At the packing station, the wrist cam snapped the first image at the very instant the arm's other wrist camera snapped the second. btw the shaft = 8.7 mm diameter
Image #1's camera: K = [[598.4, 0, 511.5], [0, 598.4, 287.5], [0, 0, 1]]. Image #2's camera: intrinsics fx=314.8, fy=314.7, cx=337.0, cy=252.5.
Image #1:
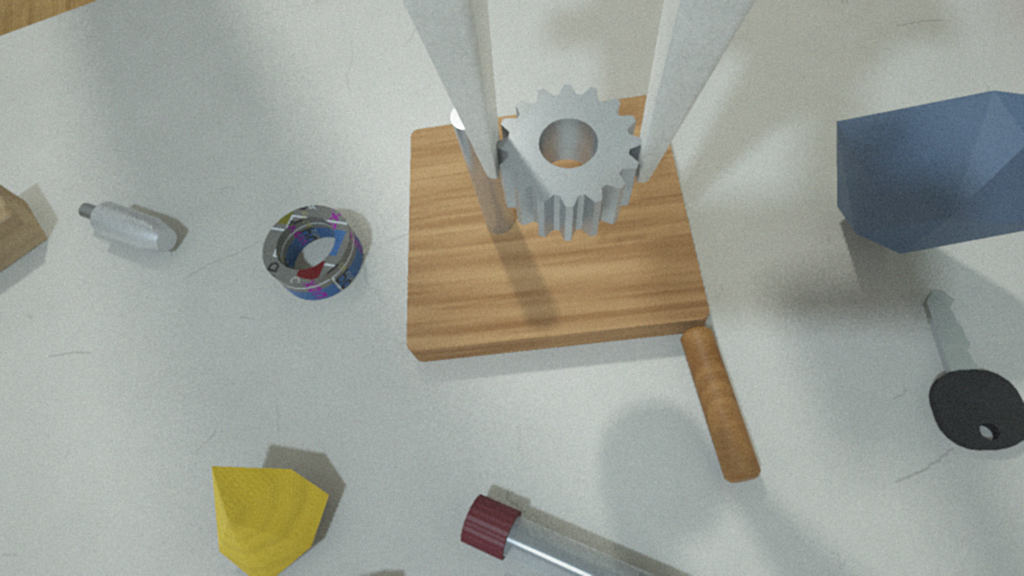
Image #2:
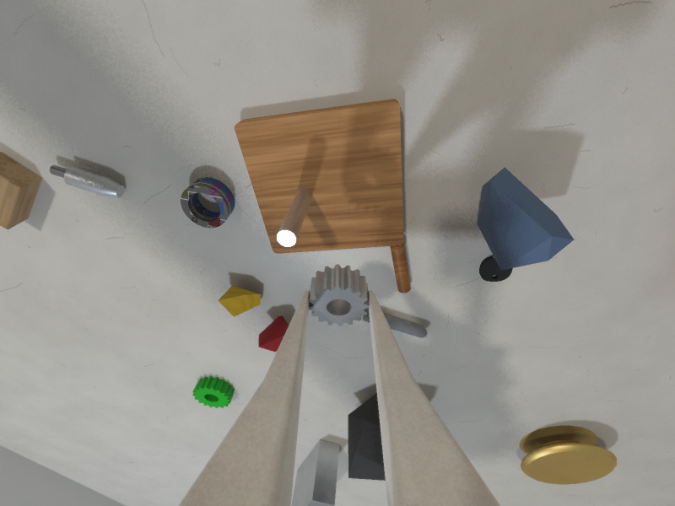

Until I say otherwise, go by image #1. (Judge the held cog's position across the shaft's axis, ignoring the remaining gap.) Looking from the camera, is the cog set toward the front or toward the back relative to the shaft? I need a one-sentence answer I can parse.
It is set toward the front.
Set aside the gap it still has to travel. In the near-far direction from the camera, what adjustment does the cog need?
Move it farther from the camera.
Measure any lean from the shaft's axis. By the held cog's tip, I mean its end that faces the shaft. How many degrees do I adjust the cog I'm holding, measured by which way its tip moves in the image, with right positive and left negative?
4°
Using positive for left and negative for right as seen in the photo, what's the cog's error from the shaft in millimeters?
-17.5 mm
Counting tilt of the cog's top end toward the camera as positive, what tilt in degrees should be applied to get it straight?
-6°
